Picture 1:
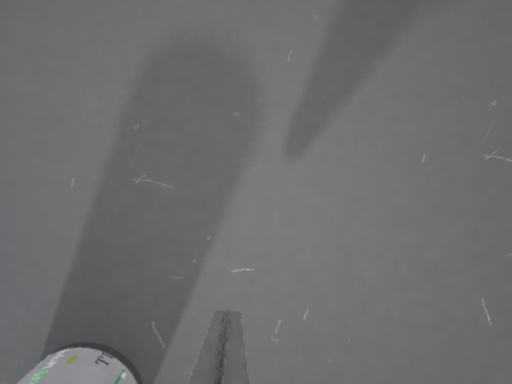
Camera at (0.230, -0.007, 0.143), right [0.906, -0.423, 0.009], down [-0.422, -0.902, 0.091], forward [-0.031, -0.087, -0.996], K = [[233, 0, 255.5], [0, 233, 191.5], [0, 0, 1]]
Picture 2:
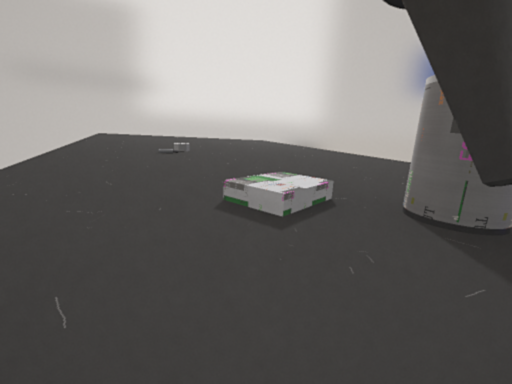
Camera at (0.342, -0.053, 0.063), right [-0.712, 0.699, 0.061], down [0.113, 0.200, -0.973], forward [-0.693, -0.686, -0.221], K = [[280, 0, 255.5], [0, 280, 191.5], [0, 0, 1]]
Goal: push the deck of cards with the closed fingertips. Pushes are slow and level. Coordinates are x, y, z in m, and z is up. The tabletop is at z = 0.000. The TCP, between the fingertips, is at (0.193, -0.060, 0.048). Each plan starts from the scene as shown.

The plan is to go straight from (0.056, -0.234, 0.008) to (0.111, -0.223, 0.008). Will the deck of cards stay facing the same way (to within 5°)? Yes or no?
Yes

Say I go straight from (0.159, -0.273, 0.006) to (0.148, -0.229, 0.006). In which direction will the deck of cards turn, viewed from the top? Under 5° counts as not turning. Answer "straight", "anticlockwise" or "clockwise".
straight

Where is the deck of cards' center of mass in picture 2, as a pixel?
(281, 189)
